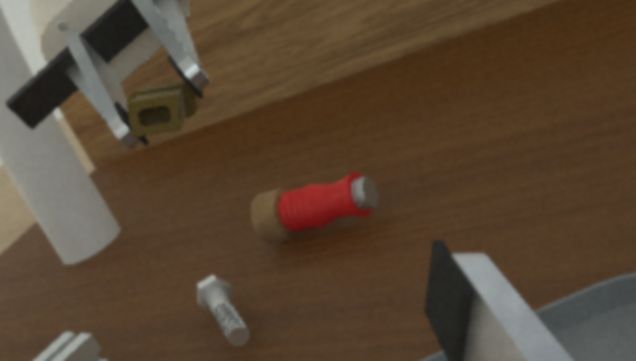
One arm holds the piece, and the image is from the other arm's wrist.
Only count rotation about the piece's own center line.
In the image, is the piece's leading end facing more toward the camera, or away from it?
toward
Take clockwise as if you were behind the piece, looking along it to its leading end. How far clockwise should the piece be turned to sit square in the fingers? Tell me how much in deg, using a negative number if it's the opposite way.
31
